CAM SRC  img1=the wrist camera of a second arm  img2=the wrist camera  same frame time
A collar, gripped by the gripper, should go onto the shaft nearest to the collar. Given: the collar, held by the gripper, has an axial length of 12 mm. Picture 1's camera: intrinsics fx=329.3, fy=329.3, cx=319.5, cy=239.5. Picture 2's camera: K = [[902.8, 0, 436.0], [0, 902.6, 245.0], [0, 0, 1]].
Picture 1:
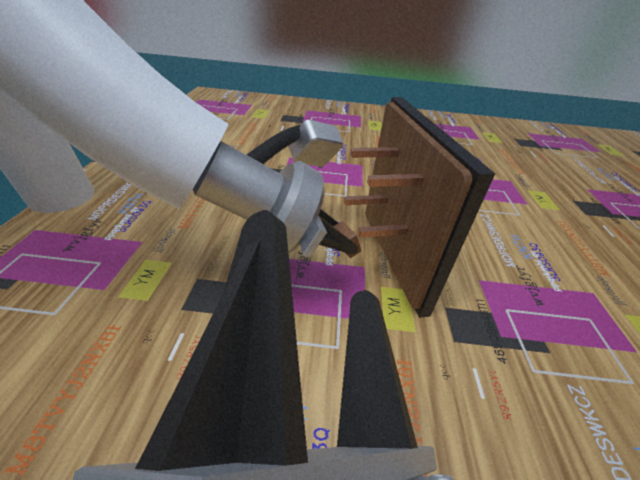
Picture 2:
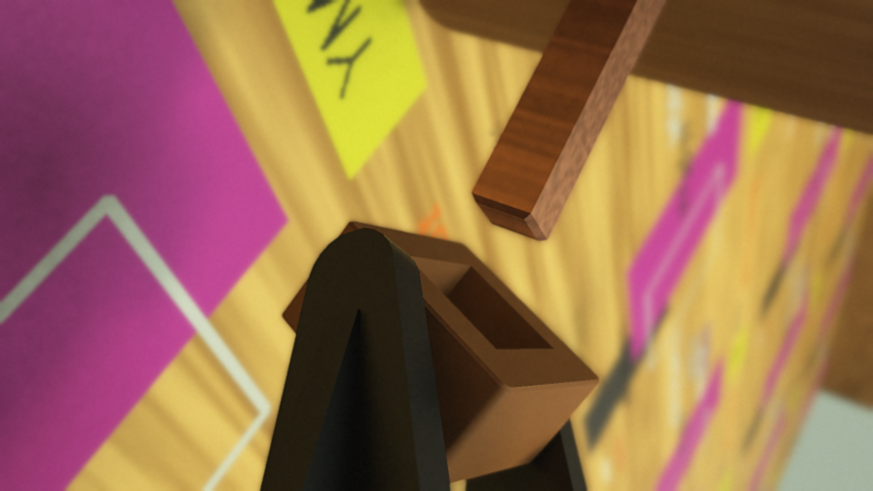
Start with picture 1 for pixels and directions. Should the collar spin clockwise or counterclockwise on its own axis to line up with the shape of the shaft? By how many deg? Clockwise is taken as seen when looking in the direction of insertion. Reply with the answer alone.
Counterclockwise, 0.9°
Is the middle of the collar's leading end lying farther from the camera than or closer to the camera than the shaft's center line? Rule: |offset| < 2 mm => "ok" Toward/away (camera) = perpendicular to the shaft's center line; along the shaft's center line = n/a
Closer
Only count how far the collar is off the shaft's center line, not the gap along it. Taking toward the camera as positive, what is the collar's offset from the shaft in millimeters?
2.9 mm
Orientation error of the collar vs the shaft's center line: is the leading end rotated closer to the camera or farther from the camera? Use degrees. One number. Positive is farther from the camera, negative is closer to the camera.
0.8
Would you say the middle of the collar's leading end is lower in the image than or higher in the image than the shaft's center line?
Lower
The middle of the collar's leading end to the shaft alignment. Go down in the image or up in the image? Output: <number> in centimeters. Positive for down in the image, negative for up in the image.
-0.28
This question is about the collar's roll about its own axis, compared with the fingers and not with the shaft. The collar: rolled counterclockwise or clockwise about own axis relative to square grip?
Clockwise
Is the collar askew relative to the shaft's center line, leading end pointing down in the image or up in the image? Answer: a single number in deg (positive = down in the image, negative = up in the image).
-28.8
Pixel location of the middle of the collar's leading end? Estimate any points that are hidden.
(351, 236)
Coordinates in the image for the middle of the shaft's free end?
(358, 232)
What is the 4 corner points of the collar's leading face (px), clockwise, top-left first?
(341, 220), (356, 234), (361, 251), (347, 237)
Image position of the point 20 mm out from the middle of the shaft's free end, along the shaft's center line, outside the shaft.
(336, 233)
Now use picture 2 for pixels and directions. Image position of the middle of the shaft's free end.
(507, 222)
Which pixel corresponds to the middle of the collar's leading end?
(482, 303)
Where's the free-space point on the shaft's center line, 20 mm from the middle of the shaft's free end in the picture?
(410, 413)
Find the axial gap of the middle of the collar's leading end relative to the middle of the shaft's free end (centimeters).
0.74 cm
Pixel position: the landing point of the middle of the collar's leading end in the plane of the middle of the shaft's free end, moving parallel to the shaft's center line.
(515, 237)
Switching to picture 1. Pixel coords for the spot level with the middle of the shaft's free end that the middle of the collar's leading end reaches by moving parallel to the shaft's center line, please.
(360, 235)
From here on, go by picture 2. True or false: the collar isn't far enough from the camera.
False
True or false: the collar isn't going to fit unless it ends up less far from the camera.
True
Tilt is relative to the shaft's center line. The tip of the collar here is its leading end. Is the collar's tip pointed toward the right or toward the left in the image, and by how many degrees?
Toward the right, 11.5°
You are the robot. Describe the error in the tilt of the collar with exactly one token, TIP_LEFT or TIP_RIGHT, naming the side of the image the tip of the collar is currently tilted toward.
TIP_RIGHT
